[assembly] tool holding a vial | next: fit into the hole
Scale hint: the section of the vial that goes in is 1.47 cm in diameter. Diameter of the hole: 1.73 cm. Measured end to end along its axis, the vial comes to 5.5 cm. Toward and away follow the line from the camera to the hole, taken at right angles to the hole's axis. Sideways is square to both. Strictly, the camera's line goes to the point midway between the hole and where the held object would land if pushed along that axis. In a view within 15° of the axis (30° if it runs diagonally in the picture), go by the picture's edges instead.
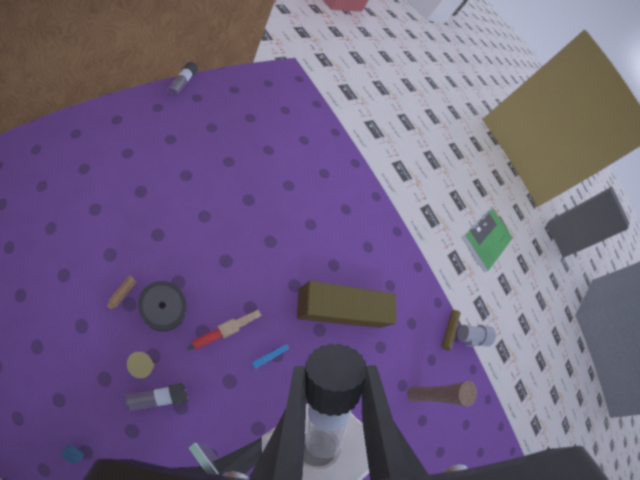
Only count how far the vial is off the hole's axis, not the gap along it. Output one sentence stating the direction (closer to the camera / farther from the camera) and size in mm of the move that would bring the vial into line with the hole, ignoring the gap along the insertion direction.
Move it 0.9 mm closer to the camera.
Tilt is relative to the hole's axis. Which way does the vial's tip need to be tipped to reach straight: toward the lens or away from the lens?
Away from the lens, by 6°.
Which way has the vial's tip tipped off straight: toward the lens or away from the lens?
Toward the lens, by 6°.
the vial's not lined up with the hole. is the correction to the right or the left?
to the left
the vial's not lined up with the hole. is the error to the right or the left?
to the right
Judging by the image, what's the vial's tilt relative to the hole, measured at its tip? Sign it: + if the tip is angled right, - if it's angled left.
8°
